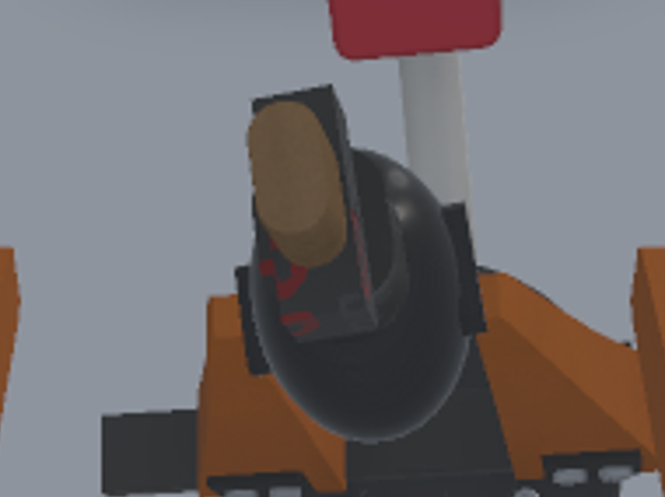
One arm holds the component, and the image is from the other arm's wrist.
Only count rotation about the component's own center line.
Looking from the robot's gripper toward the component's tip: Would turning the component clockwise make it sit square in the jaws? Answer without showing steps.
no

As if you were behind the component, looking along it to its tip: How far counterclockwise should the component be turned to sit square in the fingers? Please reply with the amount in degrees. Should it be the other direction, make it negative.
5.9

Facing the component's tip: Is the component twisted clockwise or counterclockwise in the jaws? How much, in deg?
counterclockwise, 5.9 degrees
